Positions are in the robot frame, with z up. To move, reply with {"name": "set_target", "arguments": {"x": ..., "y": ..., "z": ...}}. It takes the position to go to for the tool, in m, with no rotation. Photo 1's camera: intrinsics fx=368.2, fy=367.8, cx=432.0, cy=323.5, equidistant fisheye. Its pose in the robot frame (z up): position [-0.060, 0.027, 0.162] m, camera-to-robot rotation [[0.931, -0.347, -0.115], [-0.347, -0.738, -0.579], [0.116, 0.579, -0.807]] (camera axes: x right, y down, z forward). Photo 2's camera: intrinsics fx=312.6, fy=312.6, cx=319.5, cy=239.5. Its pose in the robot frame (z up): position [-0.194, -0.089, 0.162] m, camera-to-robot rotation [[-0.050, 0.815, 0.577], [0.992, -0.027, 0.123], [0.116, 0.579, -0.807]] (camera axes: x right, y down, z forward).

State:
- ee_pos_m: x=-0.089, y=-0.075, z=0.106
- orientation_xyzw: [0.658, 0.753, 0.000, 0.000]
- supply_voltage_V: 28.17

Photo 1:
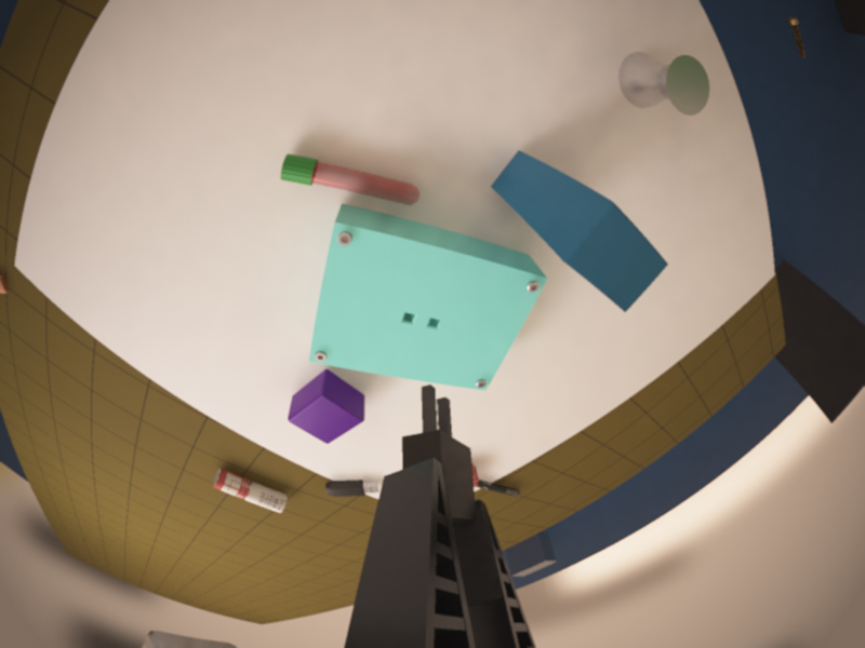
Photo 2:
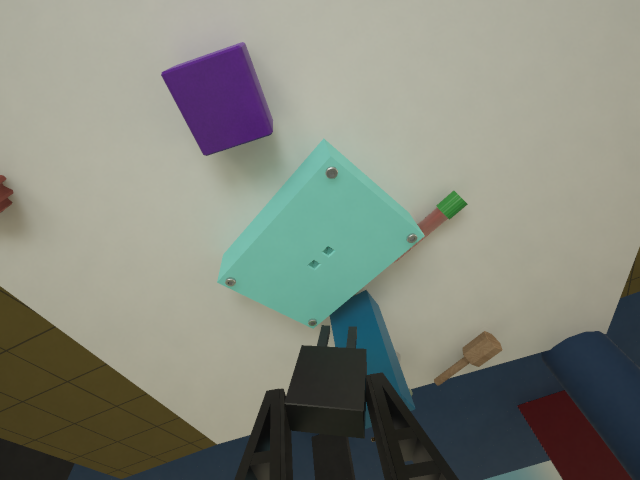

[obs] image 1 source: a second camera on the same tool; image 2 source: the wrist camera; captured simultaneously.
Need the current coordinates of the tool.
x=-0.089, y=-0.075, z=0.106

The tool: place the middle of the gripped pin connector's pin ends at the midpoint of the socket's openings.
{"name": "set_target", "arguments": {"x": -0.091, "y": -0.077, "z": 0.058}}

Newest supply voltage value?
28.17 V
